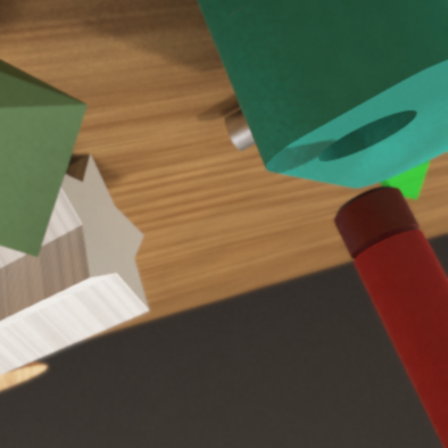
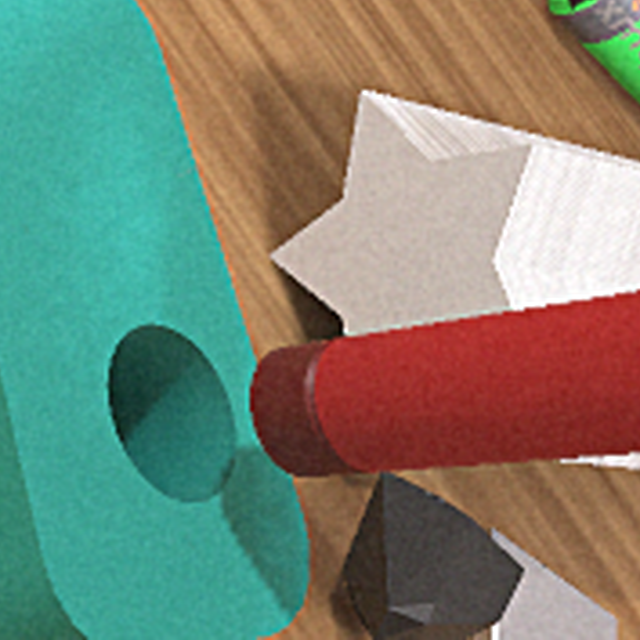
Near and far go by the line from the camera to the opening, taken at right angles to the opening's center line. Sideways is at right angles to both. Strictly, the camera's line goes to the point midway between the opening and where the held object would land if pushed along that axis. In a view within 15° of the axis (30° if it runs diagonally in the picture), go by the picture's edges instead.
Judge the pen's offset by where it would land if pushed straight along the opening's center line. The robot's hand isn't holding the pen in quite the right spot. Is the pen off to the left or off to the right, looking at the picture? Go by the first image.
It's off to the left.
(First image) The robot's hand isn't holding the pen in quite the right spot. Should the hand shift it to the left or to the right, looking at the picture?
It should shift it to the right.
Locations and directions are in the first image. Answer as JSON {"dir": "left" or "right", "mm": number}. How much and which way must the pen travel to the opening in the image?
{"dir": "right", "mm": 4}
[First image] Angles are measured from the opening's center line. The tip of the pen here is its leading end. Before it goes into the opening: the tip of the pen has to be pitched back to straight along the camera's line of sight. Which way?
Toward the lens
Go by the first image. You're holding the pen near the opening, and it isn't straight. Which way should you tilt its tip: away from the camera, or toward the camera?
toward
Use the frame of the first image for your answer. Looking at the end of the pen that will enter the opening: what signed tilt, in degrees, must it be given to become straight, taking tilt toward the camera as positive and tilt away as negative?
9°
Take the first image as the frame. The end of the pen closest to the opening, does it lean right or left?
It leans left.
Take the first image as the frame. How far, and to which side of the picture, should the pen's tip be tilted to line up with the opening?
3° to the right
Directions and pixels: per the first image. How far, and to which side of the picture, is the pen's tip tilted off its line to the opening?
3° to the left
